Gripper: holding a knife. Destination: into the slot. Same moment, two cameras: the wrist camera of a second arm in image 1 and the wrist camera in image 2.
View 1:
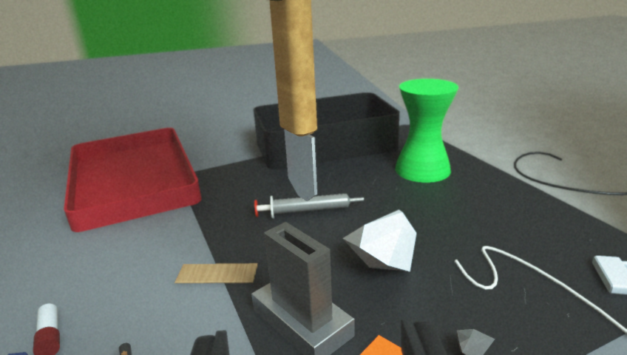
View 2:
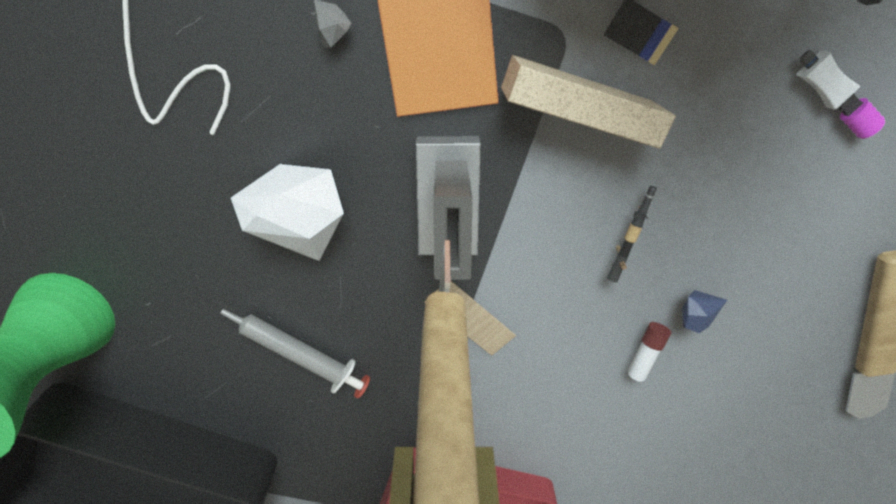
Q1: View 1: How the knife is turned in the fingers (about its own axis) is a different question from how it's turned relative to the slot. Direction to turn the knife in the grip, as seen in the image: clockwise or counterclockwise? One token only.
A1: counterclockwise
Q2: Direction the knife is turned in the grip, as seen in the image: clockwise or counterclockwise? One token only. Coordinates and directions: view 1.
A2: clockwise
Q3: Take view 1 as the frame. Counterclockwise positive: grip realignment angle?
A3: +6°
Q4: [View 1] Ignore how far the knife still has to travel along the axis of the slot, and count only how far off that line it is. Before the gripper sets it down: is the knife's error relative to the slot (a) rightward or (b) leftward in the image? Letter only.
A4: a
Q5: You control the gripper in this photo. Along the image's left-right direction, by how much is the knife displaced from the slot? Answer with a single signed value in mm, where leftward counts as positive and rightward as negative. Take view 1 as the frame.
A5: -5.9 mm
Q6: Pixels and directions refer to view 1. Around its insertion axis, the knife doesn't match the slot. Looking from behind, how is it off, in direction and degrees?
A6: Clockwise by 6°
